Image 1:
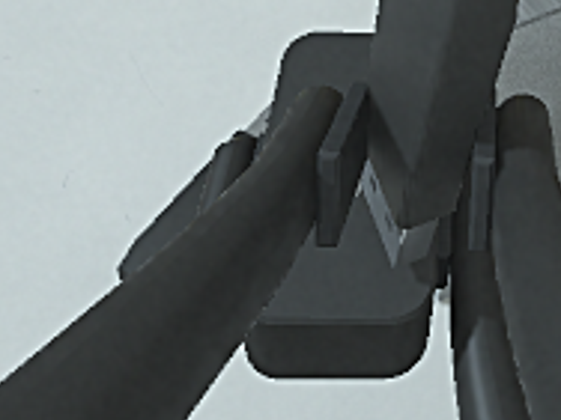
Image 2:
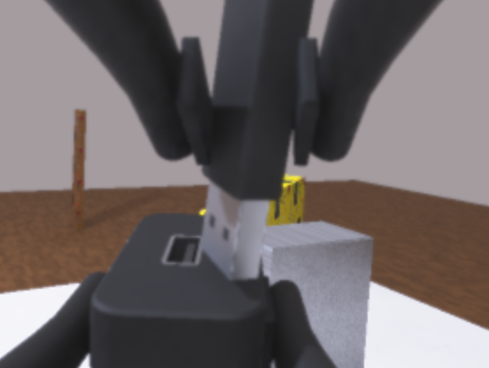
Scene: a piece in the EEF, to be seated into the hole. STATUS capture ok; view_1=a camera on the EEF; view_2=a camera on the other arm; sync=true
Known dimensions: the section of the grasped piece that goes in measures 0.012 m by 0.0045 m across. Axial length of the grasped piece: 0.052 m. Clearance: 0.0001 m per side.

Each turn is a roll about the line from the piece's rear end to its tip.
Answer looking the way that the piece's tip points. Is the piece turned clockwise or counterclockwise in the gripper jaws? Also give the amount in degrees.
28° counterclockwise
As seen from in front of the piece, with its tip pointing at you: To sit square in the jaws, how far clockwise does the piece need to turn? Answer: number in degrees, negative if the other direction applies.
-28
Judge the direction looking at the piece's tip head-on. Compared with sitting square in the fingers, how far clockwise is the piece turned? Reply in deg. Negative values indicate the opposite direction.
+28
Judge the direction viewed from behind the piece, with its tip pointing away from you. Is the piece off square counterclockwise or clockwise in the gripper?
Counterclockwise
